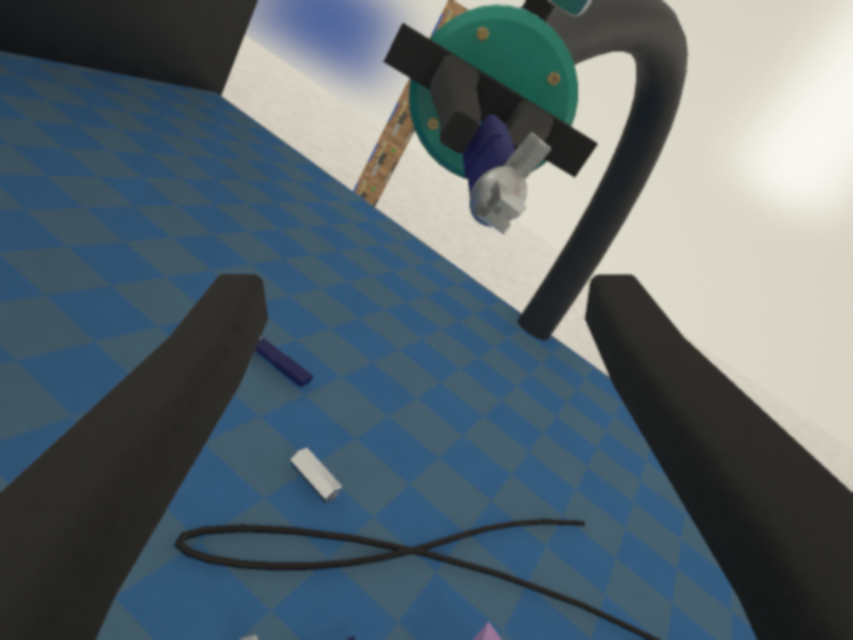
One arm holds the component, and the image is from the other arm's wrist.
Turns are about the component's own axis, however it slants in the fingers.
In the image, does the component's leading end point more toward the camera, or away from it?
Toward

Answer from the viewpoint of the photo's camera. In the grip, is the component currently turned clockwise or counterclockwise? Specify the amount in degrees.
Clockwise, 8°
